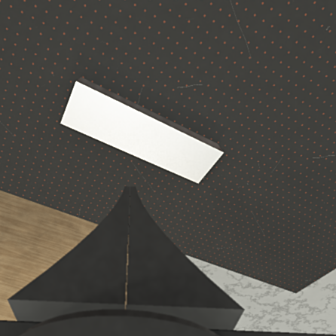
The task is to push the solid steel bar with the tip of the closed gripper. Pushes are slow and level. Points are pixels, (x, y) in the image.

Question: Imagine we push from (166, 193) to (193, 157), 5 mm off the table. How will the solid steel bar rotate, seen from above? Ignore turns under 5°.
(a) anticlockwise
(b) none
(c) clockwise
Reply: a

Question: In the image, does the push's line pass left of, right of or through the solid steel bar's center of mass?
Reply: Right of it

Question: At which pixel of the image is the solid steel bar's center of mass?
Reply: (144, 134)
